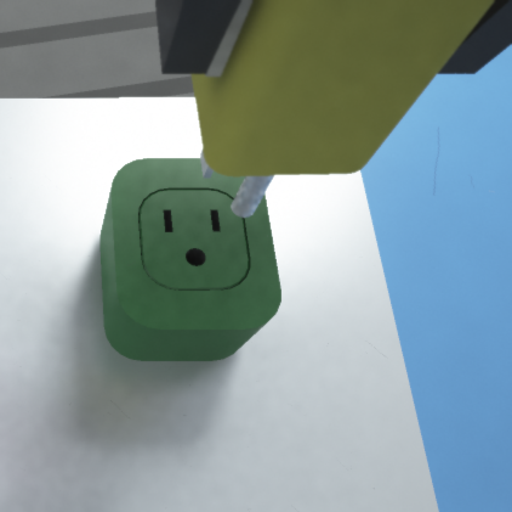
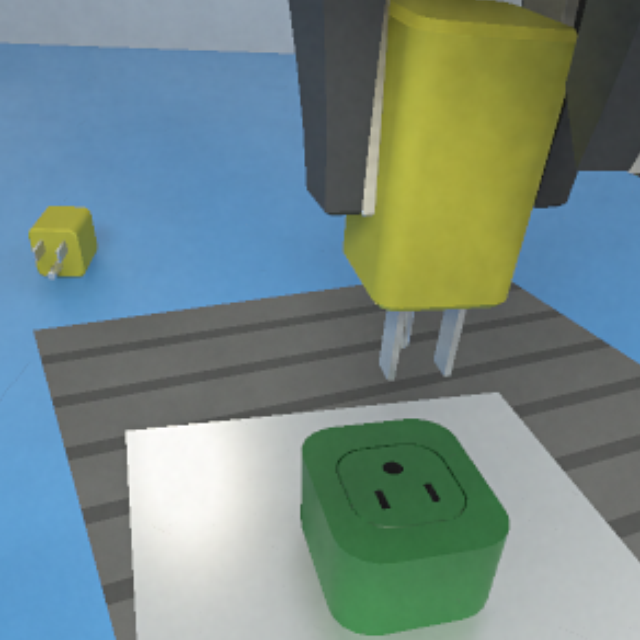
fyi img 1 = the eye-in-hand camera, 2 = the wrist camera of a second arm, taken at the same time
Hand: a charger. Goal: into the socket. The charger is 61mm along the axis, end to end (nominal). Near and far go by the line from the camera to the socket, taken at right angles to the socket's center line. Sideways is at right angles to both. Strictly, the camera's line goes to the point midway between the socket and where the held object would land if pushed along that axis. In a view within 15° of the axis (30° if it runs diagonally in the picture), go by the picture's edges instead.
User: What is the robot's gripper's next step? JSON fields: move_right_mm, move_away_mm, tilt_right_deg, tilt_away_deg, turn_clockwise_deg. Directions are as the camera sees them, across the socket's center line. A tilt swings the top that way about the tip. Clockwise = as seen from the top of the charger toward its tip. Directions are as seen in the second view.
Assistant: {"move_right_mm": 2.5, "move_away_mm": -5.7, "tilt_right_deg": -3, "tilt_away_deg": 2, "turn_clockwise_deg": 0}
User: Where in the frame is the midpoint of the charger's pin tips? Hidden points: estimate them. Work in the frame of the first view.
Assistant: (238, 186)
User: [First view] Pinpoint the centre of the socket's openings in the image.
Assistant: (193, 237)
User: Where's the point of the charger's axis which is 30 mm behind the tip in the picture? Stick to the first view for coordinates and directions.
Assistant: (302, 57)
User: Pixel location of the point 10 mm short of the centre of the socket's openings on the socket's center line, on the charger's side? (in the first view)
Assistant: (205, 215)
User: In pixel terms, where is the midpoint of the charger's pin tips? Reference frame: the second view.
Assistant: (406, 358)
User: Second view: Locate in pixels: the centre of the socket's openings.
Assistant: (400, 482)
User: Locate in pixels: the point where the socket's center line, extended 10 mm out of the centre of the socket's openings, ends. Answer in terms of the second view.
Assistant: (405, 449)
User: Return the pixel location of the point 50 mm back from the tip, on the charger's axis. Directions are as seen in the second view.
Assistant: (455, 93)
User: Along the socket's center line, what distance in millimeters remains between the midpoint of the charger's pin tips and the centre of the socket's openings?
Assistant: 30.2 mm
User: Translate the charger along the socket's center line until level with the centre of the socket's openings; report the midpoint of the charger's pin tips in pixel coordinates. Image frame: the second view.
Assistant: (392, 467)
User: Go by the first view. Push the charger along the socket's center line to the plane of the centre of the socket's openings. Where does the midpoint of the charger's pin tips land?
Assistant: (195, 258)
